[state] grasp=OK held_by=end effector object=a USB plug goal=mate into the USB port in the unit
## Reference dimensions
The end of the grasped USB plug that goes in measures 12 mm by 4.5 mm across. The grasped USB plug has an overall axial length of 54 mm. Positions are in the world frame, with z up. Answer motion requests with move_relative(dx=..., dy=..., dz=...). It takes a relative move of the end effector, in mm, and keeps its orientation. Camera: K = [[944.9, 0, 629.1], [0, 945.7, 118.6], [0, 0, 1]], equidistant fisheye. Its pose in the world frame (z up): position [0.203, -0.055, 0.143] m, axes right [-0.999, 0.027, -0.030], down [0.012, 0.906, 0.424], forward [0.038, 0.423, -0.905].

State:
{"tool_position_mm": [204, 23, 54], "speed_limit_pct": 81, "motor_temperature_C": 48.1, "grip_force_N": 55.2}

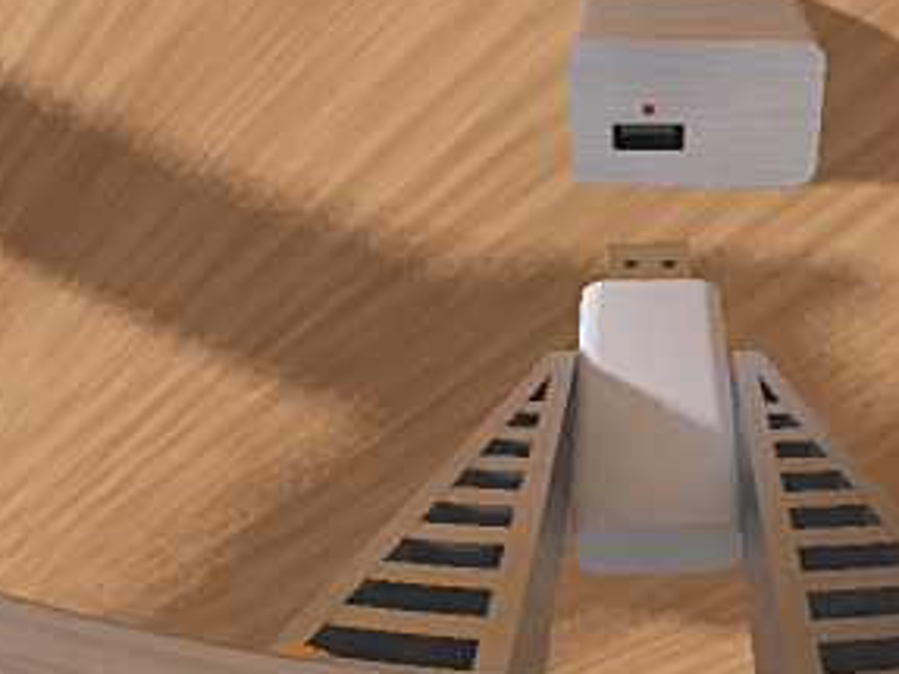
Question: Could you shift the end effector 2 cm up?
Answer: move_relative(dx=0, dy=0, dz=20)
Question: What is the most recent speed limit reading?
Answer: 81%
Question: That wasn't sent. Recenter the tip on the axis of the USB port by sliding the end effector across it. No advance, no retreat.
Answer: move_relative(dx=0, dy=-3, dz=0)
